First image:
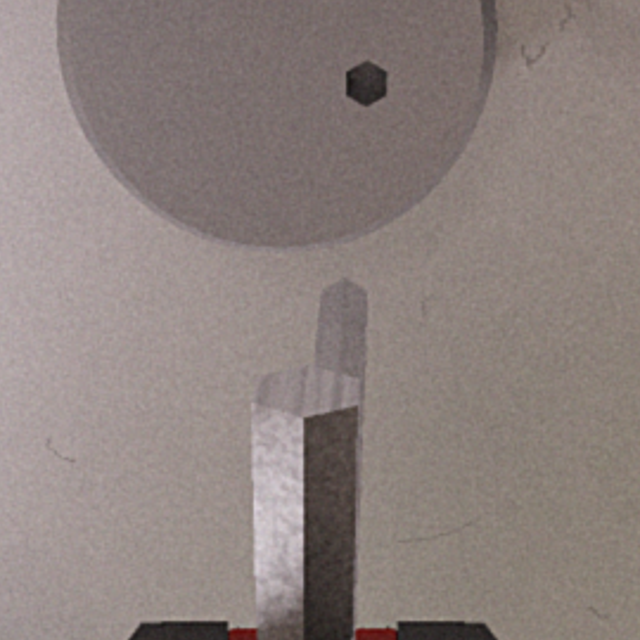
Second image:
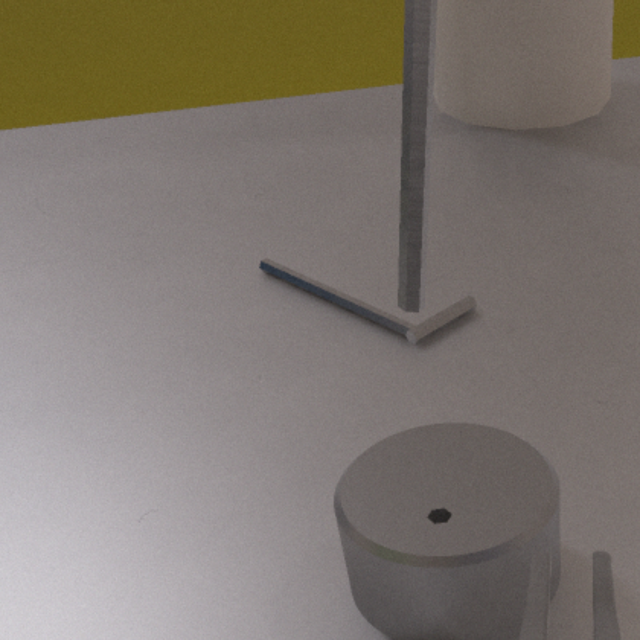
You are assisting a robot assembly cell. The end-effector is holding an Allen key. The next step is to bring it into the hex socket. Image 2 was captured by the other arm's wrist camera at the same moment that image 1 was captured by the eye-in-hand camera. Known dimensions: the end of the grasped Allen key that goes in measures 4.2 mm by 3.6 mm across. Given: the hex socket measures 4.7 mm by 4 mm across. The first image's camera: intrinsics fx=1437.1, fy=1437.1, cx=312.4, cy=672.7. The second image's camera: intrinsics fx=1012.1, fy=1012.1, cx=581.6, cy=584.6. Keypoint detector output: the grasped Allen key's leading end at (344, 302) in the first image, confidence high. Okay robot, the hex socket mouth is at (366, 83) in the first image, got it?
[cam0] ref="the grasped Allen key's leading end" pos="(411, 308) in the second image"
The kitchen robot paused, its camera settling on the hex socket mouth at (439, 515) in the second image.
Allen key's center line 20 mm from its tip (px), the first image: (336, 417)
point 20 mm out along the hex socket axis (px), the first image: (372, 176)
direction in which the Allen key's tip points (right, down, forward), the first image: [0.04, -0.59, 0.80]
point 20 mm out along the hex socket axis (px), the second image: (429, 425)
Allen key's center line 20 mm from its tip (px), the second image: (415, 178)
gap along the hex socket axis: 4.0 cm
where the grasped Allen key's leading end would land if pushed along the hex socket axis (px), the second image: (434, 506)
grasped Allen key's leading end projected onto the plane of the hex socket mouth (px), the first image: (338, 89)
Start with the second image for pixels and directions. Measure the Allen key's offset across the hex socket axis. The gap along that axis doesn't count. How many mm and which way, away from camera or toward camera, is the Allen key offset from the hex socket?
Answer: 3 mm away from the camera.
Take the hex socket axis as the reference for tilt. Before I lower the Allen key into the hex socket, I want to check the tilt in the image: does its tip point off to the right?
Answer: No
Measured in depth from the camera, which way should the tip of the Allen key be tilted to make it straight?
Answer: Away from the camera
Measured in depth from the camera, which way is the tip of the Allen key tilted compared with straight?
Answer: Toward the camera
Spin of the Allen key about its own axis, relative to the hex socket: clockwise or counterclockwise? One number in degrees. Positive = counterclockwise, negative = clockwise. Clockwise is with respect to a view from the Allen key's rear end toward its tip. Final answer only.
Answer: +1
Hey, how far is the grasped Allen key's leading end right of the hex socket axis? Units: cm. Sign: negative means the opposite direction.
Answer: -0.1
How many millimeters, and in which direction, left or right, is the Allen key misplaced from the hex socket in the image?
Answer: 1 mm, left
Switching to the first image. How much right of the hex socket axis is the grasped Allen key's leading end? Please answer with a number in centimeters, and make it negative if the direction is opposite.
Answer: -0.3
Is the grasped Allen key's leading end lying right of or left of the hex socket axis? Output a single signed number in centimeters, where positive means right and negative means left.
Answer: -0.3
